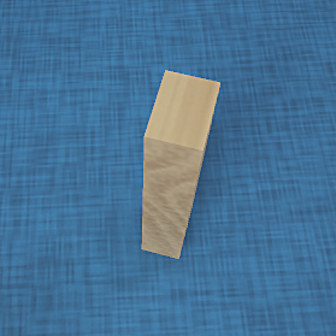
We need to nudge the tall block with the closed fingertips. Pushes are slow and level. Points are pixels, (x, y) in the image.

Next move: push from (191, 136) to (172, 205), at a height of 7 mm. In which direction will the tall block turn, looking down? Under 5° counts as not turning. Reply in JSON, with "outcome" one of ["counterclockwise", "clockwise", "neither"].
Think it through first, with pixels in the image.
In the image, it goes mostly down.
The center of mass is at (173, 182). Projected to the push's height, it's at (167, 223).
The push's line passes through the center of mass.
Pushing down, through the center of mass, slides it with almost no turn.
Answer: {"outcome": "neither"}
